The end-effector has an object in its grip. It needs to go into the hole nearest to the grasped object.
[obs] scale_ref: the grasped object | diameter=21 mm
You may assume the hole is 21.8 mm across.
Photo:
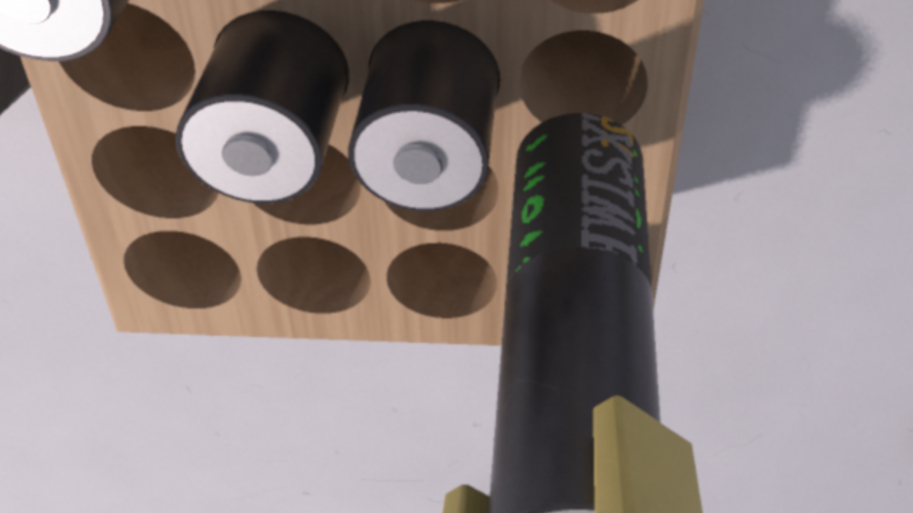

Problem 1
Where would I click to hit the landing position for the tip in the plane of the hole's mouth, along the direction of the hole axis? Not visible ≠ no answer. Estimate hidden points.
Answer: (580, 119)

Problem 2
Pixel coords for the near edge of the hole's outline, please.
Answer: (583, 30)

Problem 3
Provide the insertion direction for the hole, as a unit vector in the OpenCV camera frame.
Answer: [-0.03, -0.66, 0.75]

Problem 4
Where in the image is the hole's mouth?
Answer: (583, 84)

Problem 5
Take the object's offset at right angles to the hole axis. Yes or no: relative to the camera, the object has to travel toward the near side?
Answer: Yes

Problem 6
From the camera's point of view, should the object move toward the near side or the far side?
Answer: Toward the near side.

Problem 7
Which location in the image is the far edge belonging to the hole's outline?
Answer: (583, 135)

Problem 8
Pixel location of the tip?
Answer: (579, 162)

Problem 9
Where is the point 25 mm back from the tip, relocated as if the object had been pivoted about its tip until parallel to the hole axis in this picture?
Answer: (579, 271)

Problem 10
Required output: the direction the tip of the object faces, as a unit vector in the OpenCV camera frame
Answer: [-0.03, -0.66, 0.75]

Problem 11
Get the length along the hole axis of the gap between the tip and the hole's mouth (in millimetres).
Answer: 11.7 mm
